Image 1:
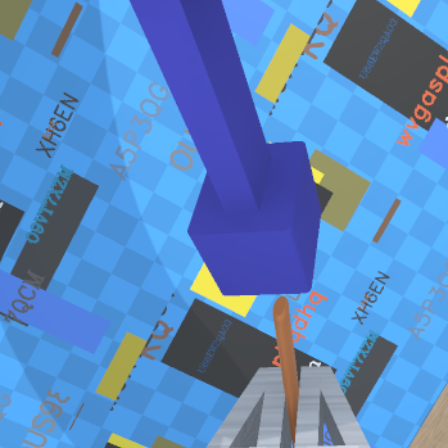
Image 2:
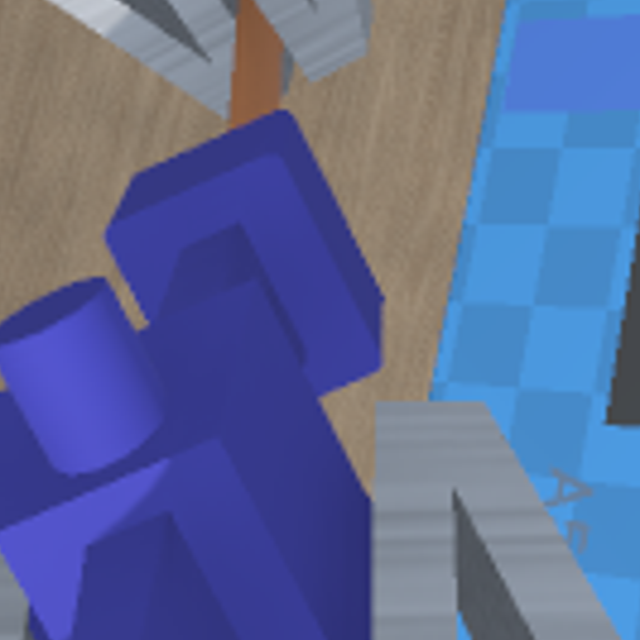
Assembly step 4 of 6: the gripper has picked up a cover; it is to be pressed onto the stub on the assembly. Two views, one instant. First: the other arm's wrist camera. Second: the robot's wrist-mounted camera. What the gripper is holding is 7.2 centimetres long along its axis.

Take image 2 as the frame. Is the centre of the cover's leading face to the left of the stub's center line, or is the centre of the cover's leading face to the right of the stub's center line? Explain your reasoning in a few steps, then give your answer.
Leading end at (258, 240), stub at (252, 159)
Gap along the axis ≈ 8.6 mm
Pushed straight on, it lands at (261, 171)
Its miss has a component of 9.7 px to the right
Scale that way ≈ 14.51 px/mm
Offset = 9.7 / 14.51 = 0.7 mm
Final answer: right
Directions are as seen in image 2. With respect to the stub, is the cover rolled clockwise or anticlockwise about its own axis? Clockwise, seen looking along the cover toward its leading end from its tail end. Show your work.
Across its leading end, its midline runs from (177, 276) to (339, 204)
Matched to the stub, that would run from (181, 283) to (335, 198)
So it's rolled about 5° clockwise
Final answer: clockwise
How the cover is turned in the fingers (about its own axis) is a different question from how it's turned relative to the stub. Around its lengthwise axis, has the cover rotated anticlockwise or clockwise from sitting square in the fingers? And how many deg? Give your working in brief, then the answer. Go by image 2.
Across its leading end, its midline runs from (177, 276) to (339, 204)
Square in the fingers, that would run from (168, 243) to (347, 238)
So it's rolled about 23° anticlockwise
Final answer: anticlockwise, 23°
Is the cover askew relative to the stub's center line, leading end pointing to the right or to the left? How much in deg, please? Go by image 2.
right, 3°
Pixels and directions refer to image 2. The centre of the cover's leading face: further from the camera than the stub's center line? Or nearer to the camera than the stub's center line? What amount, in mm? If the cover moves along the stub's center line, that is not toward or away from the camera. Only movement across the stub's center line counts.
further, 0.9 mm
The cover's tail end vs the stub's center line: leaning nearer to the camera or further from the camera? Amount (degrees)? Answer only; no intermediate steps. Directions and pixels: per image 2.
nearer, 16°
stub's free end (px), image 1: (280, 305)
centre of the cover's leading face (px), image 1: (274, 250)
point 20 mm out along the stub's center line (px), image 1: (262, 174)
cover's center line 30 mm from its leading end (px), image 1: (188, 21)
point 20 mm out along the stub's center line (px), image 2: (242, 334)
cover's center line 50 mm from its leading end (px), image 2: (168, 623)
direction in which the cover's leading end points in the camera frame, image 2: [0.00, -0.25, 0.97]
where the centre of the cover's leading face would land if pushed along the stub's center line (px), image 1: (281, 300)
